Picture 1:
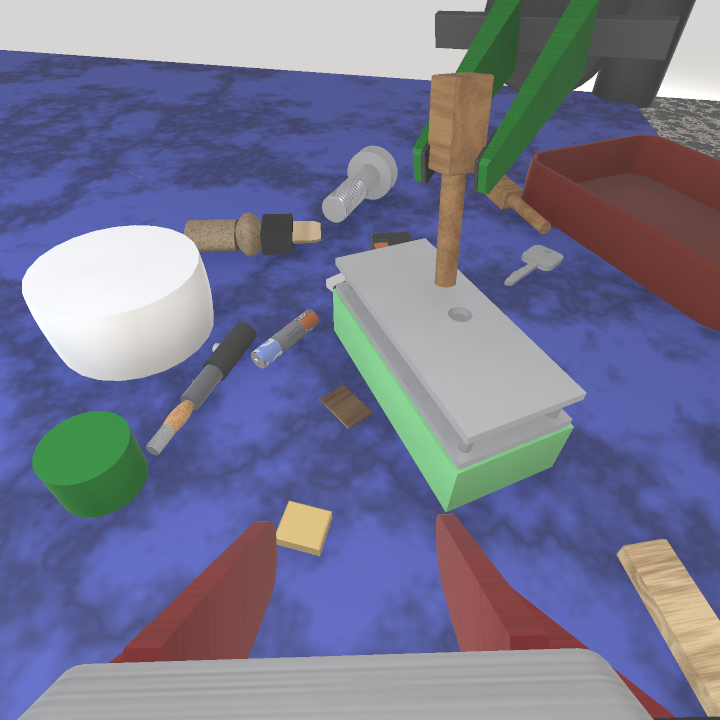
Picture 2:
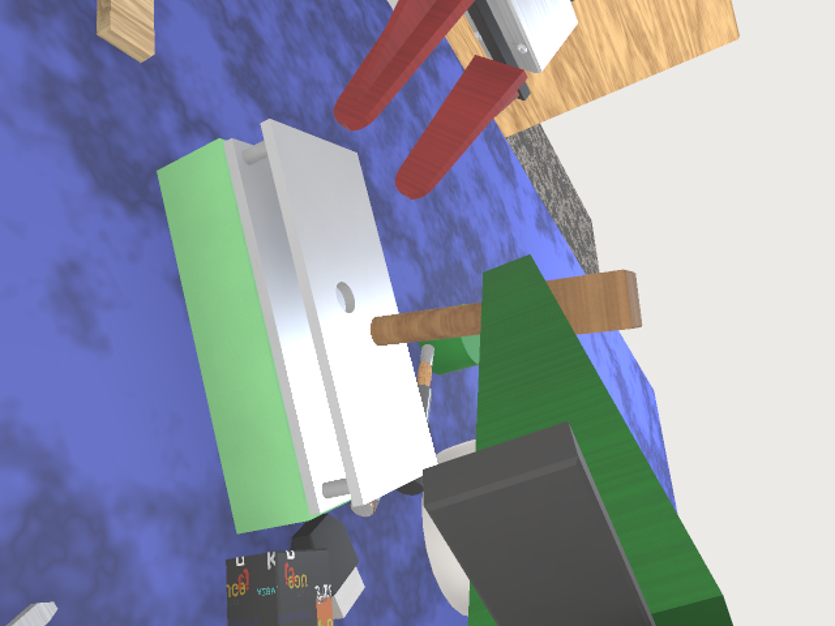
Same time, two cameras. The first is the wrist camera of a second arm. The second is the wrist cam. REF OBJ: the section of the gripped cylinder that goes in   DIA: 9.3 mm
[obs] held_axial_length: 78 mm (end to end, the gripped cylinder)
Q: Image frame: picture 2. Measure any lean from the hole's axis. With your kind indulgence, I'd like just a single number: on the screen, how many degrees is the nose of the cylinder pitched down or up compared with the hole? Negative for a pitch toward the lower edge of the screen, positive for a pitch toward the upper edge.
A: +9.0°
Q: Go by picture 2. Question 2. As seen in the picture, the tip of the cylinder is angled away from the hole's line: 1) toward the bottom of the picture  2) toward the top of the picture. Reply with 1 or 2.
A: 2
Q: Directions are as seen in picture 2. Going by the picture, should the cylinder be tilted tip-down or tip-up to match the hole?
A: tip-down
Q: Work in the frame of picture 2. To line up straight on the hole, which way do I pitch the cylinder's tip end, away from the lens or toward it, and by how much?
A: Toward the lens, 2.3°
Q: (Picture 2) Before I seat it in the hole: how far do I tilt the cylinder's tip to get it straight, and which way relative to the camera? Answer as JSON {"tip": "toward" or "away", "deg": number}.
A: {"tip": "toward", "deg": 2.3}
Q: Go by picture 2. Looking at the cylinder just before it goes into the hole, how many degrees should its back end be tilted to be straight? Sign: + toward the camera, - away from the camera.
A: -2.3°
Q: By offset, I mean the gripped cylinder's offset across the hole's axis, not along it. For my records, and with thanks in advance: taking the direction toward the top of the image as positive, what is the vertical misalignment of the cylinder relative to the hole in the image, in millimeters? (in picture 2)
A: -13 mm
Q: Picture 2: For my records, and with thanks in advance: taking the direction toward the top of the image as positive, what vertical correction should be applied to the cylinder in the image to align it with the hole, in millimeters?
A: +13 mm
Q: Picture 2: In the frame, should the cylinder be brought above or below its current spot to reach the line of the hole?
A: Above
